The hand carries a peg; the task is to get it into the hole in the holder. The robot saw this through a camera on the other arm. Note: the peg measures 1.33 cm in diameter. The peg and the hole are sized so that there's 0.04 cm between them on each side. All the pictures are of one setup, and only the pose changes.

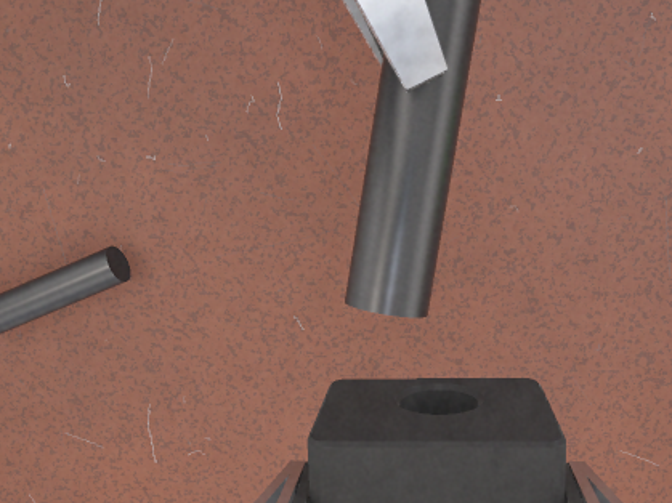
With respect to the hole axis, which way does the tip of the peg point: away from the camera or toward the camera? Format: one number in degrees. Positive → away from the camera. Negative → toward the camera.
-5

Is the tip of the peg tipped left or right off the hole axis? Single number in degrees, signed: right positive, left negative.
-11

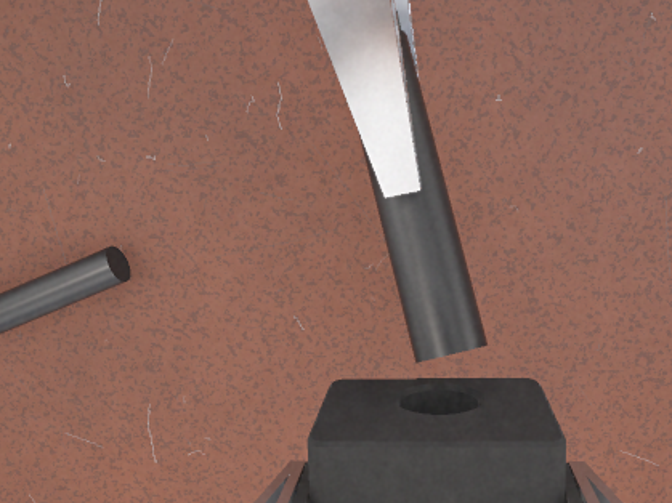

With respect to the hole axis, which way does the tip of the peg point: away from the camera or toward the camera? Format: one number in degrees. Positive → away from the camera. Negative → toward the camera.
-16

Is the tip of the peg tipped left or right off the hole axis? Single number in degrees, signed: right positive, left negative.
13

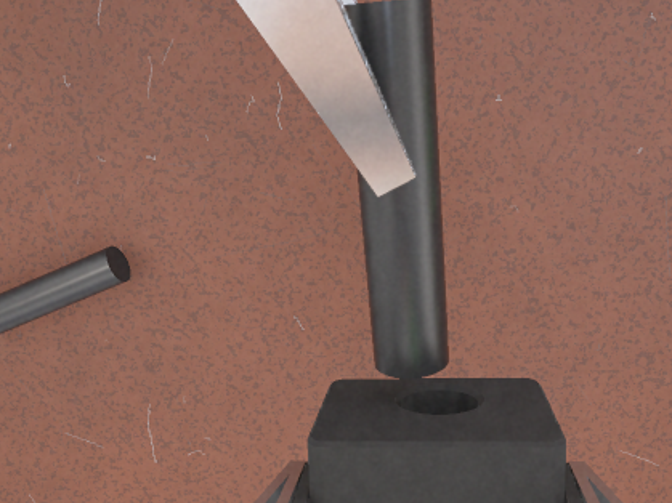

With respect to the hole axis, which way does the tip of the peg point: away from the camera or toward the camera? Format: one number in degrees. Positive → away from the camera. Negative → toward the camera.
10

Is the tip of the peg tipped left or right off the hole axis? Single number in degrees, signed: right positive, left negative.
2

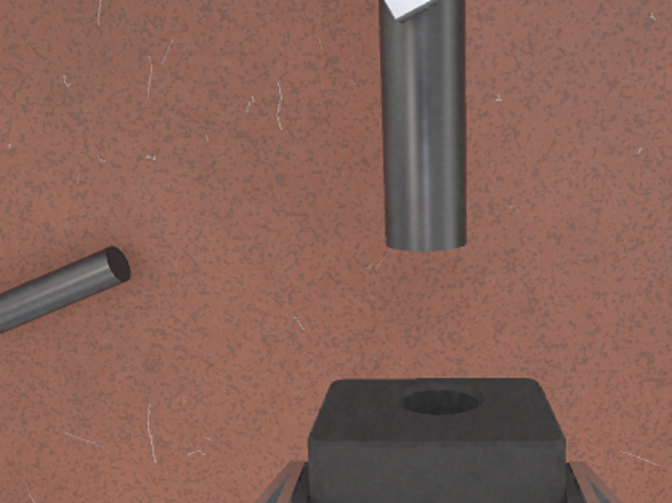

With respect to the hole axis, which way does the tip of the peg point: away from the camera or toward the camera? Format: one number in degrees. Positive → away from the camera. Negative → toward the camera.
3

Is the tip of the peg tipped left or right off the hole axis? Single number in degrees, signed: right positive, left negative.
0

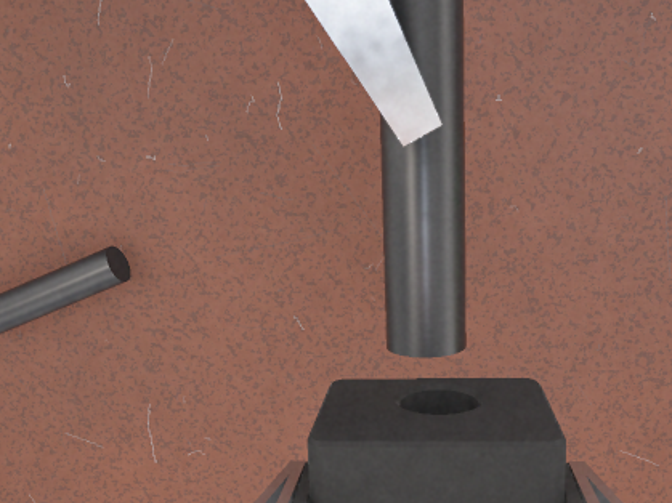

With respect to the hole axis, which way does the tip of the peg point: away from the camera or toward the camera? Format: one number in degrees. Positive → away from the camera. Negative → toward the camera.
0

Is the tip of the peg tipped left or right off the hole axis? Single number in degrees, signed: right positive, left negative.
0

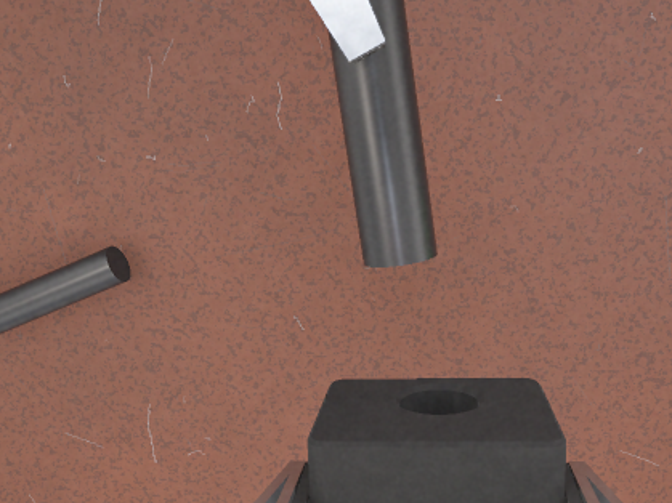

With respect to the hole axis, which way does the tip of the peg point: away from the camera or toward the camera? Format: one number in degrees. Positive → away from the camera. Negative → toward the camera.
2

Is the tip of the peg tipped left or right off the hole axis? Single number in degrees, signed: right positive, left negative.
7

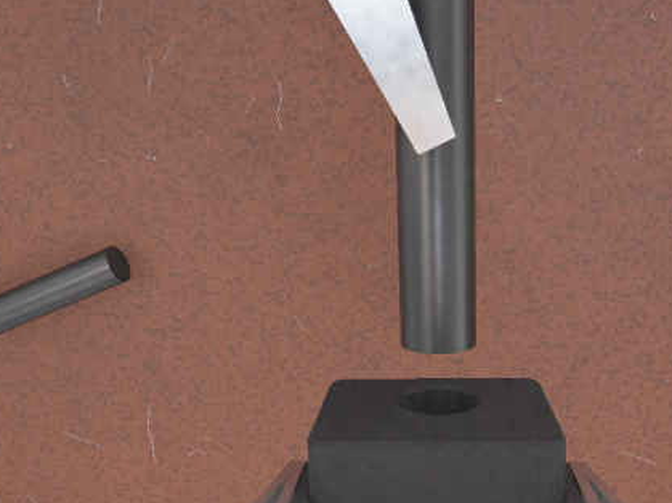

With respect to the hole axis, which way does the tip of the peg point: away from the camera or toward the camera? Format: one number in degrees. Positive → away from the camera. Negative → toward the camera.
0

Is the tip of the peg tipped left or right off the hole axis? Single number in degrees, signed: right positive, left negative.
0

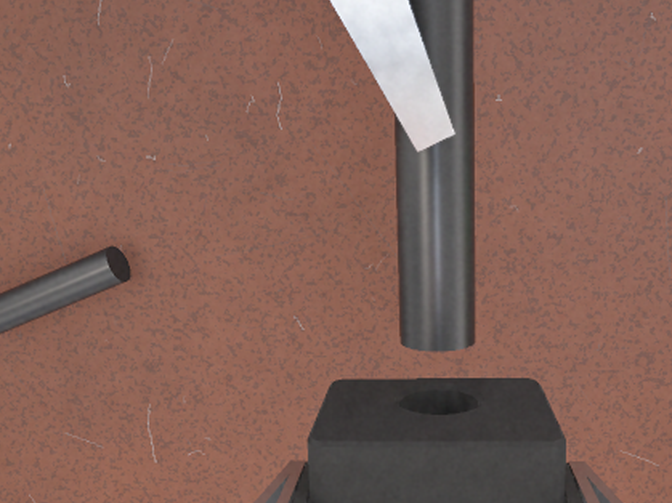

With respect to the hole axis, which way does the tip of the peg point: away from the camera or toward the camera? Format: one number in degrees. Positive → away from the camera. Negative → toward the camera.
0

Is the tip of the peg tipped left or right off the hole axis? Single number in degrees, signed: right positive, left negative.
0
